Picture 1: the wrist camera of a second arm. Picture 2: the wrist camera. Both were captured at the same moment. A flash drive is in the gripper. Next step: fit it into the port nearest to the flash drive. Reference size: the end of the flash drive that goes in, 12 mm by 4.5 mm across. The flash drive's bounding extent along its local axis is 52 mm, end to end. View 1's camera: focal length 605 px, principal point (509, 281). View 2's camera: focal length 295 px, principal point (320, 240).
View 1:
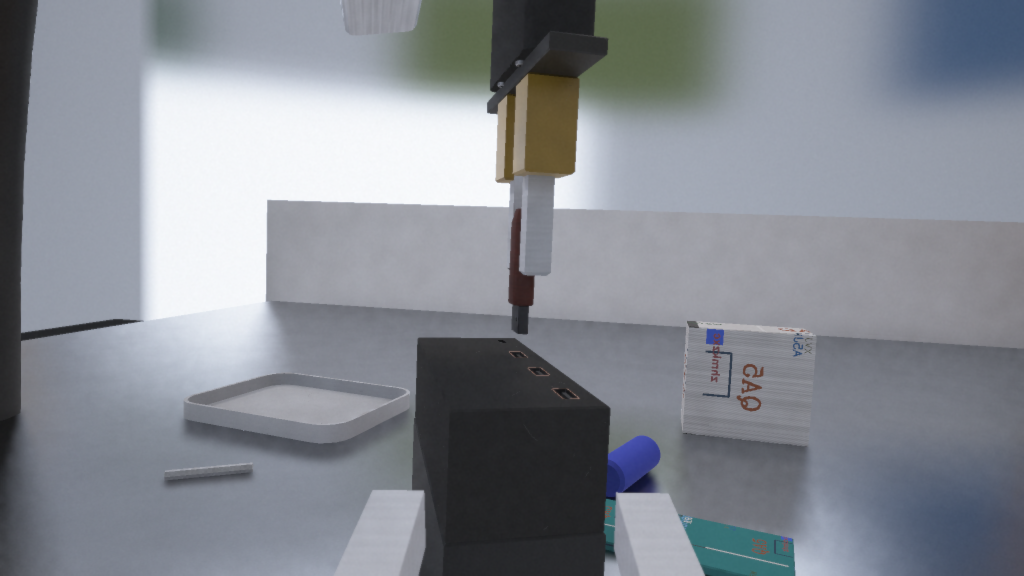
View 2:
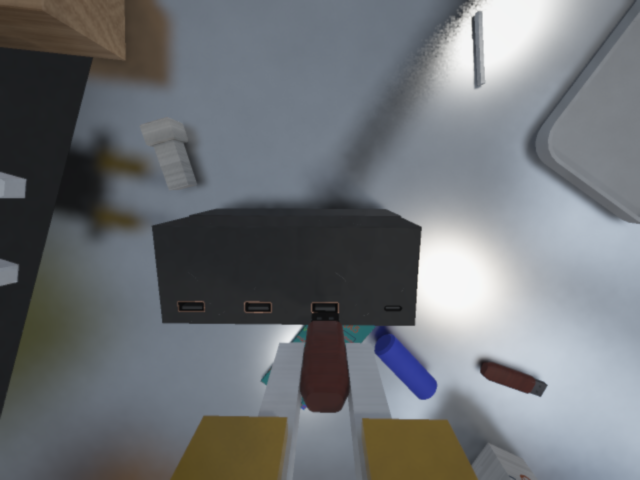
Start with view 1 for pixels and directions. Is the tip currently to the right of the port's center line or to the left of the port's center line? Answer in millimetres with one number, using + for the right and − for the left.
0.2

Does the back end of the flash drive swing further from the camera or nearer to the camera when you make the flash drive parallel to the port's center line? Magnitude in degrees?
0°

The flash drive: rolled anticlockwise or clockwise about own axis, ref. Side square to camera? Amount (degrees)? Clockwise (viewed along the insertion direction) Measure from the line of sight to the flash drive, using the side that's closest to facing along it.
14° anticlockwise

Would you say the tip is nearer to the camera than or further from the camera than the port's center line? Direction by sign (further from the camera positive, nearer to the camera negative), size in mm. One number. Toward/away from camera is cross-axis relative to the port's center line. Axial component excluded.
0.0

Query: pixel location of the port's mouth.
(518, 354)

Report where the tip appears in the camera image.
(519, 332)

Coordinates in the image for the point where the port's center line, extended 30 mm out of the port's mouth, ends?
(520, 284)

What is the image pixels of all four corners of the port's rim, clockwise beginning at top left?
(509, 351), (520, 351), (527, 357), (515, 357)

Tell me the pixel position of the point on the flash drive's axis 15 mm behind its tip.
(520, 297)

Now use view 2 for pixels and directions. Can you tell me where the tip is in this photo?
(325, 317)

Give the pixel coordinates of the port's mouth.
(325, 307)

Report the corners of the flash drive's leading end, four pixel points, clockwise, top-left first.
(311, 312), (338, 312), (338, 322), (311, 321)

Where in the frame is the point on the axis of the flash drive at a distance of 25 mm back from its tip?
(325, 348)

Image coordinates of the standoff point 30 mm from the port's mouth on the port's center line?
(325, 340)

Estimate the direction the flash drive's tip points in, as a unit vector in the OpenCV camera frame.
[0.02, -0.19, 0.98]

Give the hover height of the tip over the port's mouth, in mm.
9.8

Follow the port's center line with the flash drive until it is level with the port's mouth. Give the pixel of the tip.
(325, 308)

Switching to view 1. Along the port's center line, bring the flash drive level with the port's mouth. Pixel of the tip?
(518, 354)

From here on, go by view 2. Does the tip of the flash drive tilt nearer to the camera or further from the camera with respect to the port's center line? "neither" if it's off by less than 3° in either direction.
neither

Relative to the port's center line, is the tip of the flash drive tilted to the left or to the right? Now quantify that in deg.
0°
